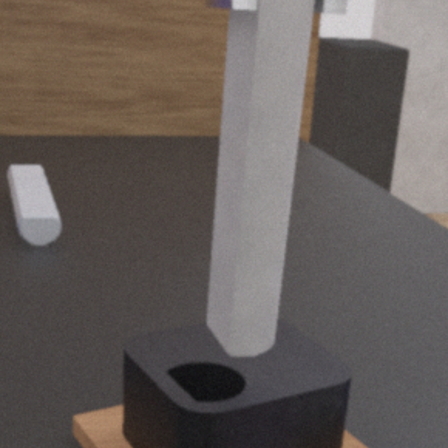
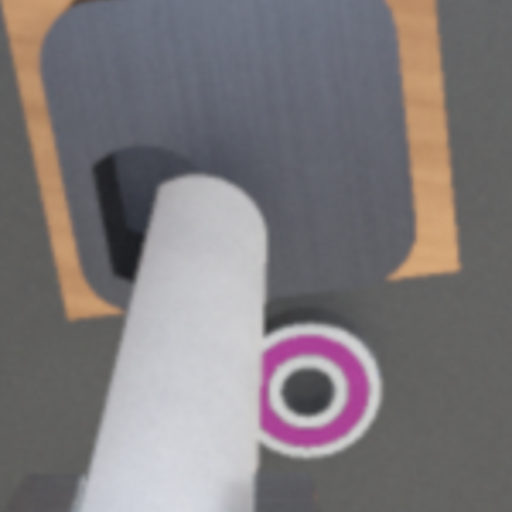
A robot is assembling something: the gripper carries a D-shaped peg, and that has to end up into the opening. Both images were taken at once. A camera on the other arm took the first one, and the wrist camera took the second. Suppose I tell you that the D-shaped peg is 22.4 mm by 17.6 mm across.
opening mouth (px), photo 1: (203, 381)
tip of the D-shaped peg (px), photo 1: (236, 339)
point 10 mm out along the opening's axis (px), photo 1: (205, 351)
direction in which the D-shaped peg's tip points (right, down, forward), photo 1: [-0.10, 0.88, 0.47]
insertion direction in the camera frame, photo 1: [-0.08, 0.92, 0.39]
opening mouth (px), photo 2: (146, 216)
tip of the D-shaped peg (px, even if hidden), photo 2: (200, 236)
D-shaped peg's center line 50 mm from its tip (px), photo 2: (179, 370)
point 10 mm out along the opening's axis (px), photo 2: (142, 232)
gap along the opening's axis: 12.6 mm
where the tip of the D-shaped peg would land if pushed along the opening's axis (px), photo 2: (203, 215)
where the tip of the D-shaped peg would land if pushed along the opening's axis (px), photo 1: (234, 376)

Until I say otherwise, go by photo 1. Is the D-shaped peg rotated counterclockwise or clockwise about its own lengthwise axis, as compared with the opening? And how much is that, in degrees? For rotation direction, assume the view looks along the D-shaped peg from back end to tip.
clockwise, 8°

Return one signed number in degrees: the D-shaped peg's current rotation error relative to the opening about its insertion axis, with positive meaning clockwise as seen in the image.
8

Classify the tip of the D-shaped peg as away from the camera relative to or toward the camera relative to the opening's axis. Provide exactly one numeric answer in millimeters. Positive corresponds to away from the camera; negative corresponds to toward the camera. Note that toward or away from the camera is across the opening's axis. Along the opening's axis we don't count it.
4.0

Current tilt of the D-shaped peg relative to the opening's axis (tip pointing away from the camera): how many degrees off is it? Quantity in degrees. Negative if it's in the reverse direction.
5

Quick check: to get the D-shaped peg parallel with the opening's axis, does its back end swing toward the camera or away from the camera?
away

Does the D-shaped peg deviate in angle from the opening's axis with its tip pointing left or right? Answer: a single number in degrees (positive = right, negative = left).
-1

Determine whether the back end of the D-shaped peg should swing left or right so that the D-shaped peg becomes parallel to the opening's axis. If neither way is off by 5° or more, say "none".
none

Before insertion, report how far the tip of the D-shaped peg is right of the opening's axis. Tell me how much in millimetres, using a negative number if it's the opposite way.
9.1

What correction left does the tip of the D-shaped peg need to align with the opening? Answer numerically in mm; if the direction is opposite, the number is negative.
9.1
